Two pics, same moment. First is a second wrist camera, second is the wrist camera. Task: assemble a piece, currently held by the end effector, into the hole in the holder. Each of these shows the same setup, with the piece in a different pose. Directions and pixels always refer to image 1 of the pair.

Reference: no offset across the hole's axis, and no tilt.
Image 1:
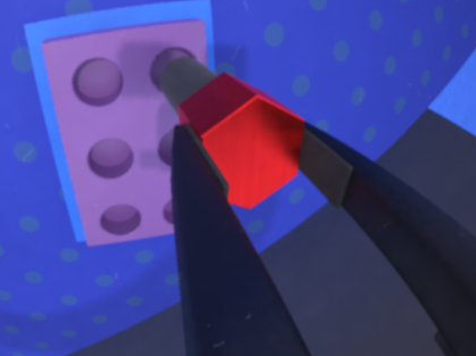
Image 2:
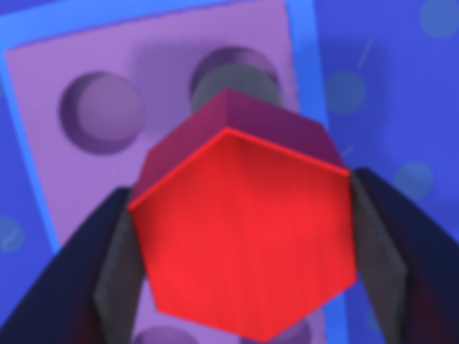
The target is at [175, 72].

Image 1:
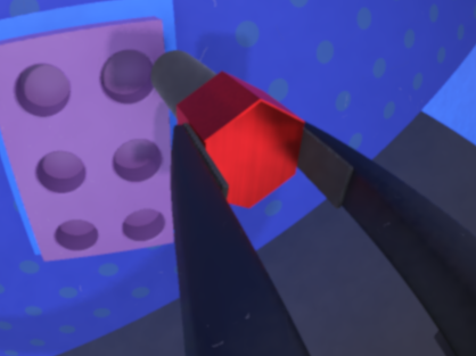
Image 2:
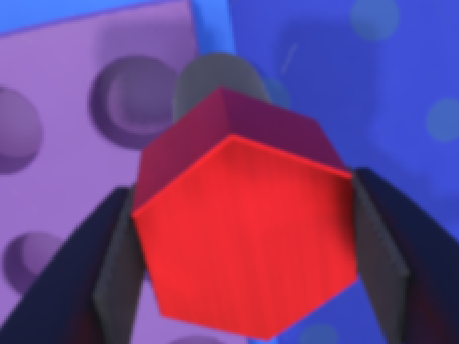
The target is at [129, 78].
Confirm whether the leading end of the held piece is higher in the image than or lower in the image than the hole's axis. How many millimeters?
Higher, 2.7 mm
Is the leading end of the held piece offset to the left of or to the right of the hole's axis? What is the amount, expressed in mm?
Right, 27.2 mm
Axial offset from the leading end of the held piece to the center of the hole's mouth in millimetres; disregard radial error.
0.9 mm

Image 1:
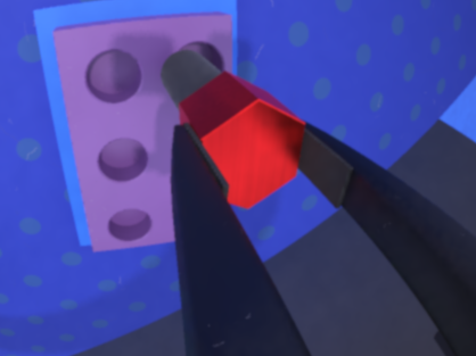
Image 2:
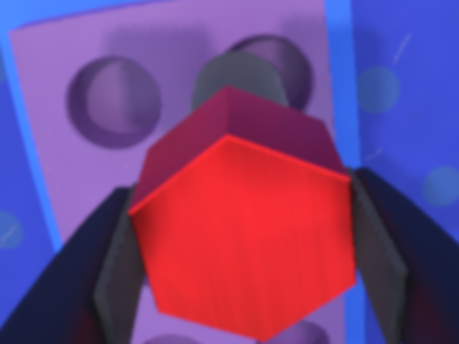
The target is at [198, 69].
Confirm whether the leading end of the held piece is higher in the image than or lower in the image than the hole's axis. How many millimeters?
Lower, 2.5 mm
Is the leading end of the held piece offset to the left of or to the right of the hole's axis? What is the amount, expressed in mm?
Left, 8.9 mm
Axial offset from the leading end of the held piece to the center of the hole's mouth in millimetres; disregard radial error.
2.1 mm

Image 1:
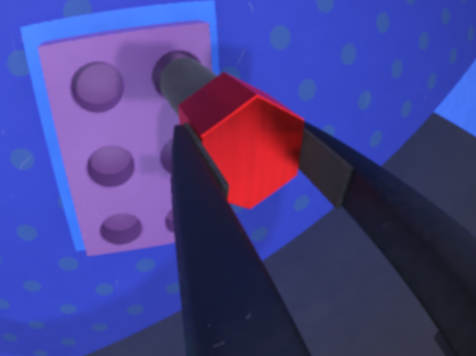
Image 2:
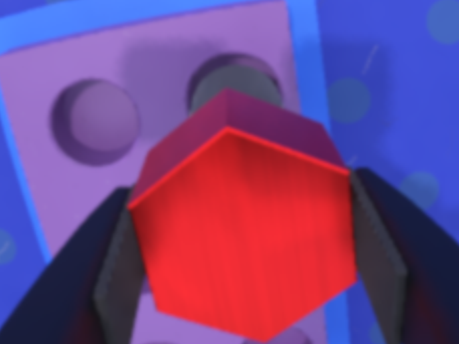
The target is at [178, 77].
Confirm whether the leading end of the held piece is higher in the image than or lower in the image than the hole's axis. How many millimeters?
Lower, 0.2 mm
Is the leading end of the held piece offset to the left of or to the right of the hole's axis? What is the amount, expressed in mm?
Right, 0.6 mm
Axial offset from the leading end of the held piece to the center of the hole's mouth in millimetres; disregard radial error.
10.3 mm

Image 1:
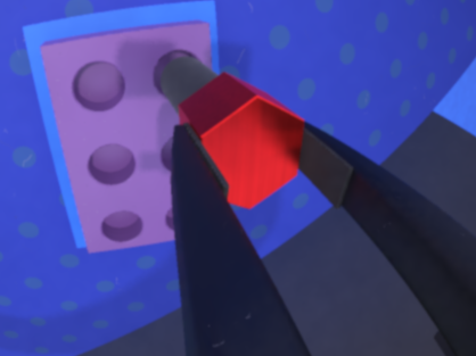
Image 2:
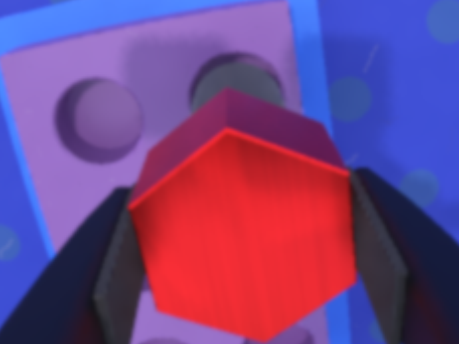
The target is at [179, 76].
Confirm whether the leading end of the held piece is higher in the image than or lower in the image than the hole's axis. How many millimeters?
Higher, 0.9 mm
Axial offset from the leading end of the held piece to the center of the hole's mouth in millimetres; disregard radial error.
13.0 mm
